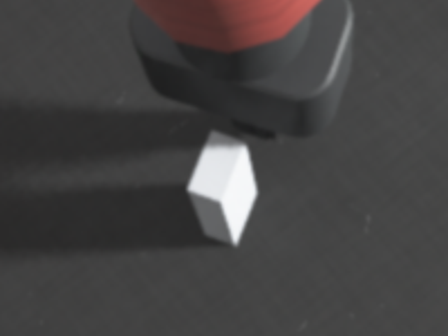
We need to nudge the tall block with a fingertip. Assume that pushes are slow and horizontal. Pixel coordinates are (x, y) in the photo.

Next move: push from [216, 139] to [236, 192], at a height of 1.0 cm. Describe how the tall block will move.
It slides, and turns clockwise by about 30° (seen from above).
